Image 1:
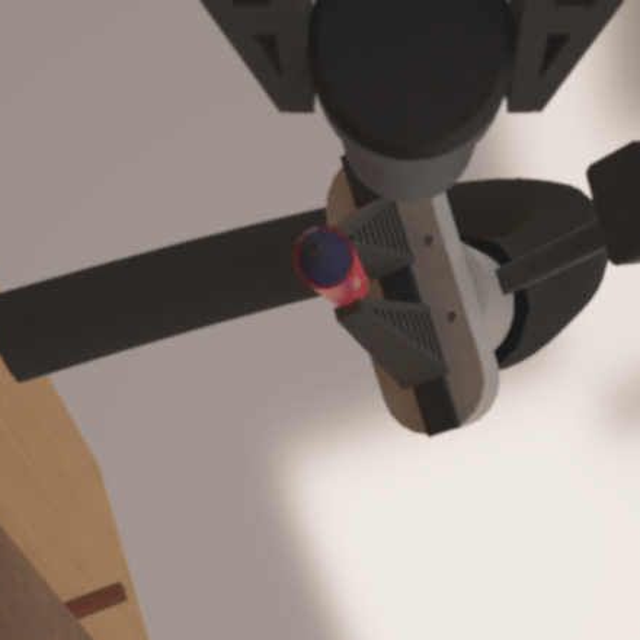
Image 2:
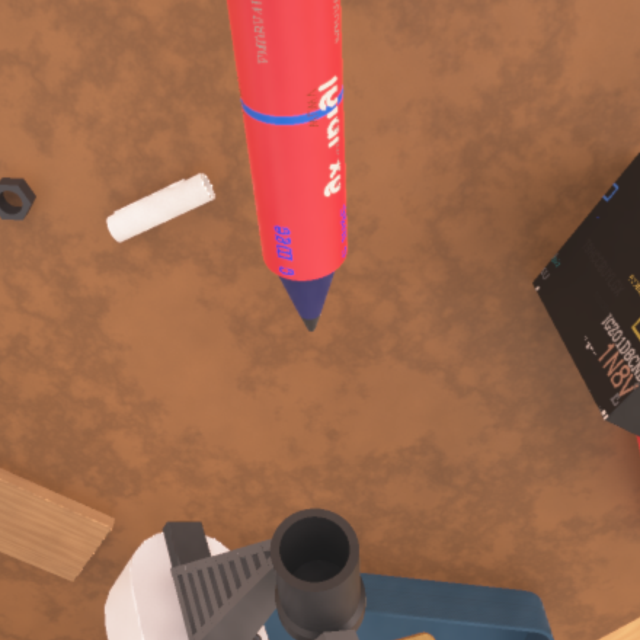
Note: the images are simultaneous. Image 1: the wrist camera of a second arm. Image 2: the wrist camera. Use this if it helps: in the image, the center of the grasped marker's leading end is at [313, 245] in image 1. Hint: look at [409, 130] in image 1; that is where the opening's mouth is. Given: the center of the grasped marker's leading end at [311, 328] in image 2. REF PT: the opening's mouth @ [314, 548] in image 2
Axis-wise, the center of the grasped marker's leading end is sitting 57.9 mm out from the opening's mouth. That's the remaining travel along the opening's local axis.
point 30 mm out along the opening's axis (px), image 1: [407, 171]
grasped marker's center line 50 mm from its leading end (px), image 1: [331, 267]
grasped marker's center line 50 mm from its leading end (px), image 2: [295, 142]
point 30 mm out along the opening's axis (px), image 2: [307, 491]
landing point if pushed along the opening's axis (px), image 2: [322, 463]
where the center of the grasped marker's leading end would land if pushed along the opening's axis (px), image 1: [276, 199]

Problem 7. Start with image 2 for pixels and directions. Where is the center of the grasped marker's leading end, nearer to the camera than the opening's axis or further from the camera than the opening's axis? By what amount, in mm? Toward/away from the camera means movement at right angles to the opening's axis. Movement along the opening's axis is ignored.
further, 25 mm

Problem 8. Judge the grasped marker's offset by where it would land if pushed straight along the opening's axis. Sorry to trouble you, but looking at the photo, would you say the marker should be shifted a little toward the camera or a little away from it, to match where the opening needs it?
toward

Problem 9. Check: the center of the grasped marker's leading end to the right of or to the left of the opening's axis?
right

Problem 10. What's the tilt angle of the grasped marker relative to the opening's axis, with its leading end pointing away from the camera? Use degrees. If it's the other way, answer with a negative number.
0

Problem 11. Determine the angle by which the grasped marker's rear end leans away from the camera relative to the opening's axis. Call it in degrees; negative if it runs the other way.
0

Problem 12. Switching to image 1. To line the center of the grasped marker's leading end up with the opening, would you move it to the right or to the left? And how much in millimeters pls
right, 23 mm
